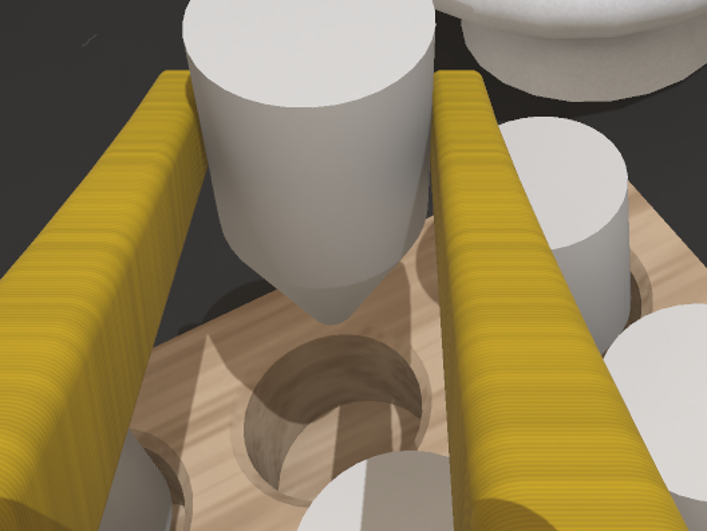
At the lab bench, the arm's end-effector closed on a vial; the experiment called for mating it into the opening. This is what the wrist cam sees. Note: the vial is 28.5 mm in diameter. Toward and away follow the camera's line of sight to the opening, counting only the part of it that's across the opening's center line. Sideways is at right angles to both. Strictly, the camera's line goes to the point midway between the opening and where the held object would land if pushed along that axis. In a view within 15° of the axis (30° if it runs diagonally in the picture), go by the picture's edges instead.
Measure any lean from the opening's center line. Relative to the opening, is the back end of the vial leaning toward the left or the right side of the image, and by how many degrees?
Toward the right side, 8.9 degrees
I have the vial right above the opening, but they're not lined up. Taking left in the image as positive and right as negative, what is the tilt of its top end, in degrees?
-8.9°
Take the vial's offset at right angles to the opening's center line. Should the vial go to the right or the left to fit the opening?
It should go to the left.
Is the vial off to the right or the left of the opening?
It's off to the right.
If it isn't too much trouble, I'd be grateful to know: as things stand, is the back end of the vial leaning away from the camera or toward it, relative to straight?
Toward
